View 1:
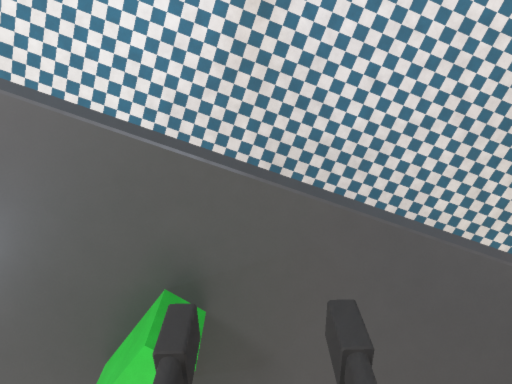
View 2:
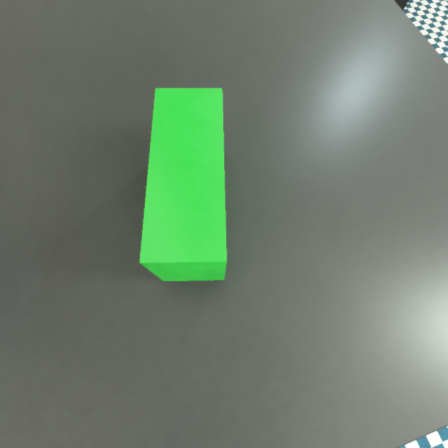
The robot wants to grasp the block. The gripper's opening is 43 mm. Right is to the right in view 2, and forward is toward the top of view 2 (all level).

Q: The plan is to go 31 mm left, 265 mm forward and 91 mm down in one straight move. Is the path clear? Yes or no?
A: Yes
